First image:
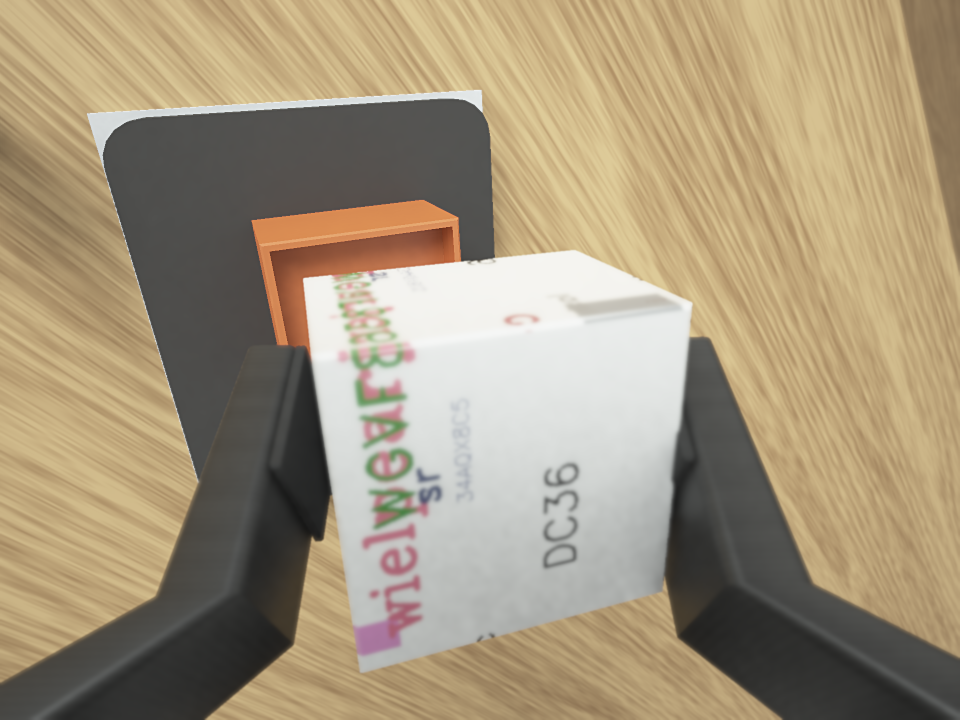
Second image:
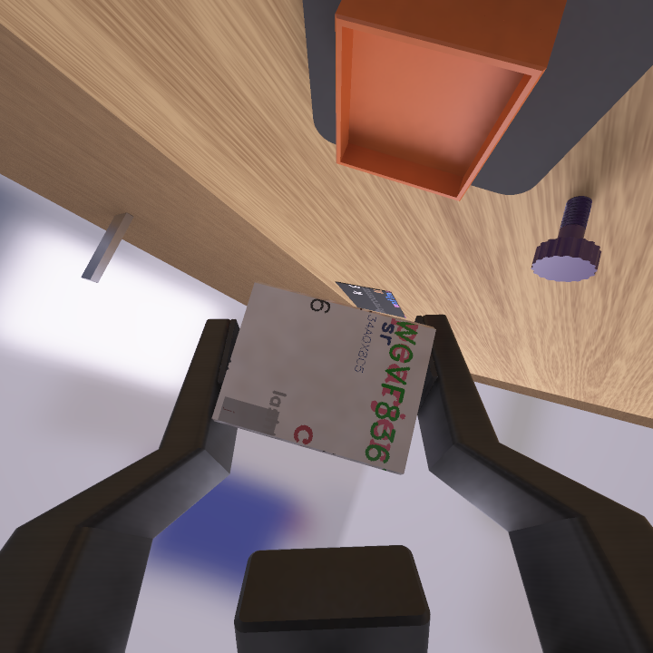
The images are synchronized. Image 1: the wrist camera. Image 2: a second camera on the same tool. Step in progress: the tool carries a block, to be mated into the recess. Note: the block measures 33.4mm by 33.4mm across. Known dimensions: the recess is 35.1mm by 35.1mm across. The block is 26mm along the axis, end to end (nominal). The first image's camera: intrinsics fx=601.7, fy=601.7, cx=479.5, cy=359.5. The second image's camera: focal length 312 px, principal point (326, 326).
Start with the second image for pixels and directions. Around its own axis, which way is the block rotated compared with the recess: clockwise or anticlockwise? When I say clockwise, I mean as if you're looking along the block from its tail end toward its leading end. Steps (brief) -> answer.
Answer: Across its leading end, its midline runs from (274, 301) to (410, 337)
Matched to the recess, that would run from (274, 302) to (411, 337)
So it's rolled about 2° clockwise
Answer: Clockwise

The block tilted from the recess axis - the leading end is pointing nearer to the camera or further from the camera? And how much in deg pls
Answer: Nearer, 2°

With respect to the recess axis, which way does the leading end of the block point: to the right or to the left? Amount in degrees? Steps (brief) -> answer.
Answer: Leading end at (341, 319)
20 mm back along its center line: (318, 405)
If it were straight, that would be at (310, 402)
The difference has a component of 8.9 px to the right
At about 4.52 px/mm, that's 8.9 / 4.52 = 2.0 mm
Its tail end leans asin(2.0 / 20) = 6° that way, so its leading end points to the left
Answer: Left, 6°

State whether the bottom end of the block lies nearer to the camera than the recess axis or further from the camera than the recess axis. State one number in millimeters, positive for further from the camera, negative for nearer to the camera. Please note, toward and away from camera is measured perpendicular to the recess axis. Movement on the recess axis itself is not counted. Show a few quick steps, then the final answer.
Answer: The second image: leading end at (341, 319), recess at (411, 130)
The first image: leading end at (453, 388), recess at (376, 324)
Let g be the gap along the axis, d the offset away from the second image's camera, and s the offset to the right in the second image
s ≈ 0.5 mm
In the second image it looks 38.5 mm out along the axis: 0.71 g + 0.7 d = 38.5
In the first image it looks 12.5 mm out along the axis: 0.4 g - 0.79 d - 0.46 s = 12.5
Solving: g = 46.8 mm, d = 7.6 mm
Answer: +7.6
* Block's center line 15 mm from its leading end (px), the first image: (487, 443)
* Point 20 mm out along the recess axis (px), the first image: (403, 362)
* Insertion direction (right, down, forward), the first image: [-0.38, -0.38, 0.85]
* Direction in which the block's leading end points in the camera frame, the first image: [-0.29, -0.35, 0.89]
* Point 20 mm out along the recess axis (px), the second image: (383, 202)
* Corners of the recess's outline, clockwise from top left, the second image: (342, 26), (532, 75), (456, 197), (340, 162)
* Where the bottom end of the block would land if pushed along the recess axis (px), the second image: (404, 153)
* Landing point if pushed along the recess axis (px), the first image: (372, 289)

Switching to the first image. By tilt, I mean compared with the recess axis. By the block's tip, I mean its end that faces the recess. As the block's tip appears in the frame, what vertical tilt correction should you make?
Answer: Tip tilted up

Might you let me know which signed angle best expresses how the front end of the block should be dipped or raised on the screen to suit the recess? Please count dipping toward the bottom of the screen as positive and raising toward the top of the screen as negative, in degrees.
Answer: -2°
